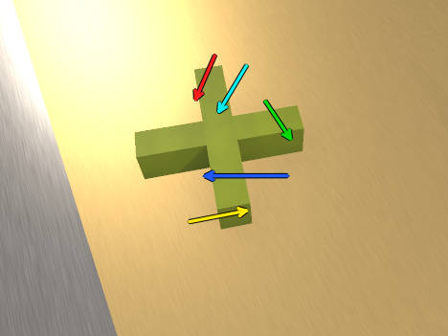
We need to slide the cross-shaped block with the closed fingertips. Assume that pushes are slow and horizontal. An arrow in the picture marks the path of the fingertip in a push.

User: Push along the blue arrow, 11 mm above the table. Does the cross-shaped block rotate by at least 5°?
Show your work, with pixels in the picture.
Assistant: The push goes from (287, 175) to (205, 175).
In the picture, it goes mostly left.
The center of mass is at (221, 142).
The push's line passes below the center of mass.
Pushing left, below the center of mass, turns it clockwise.
Answer: Yes
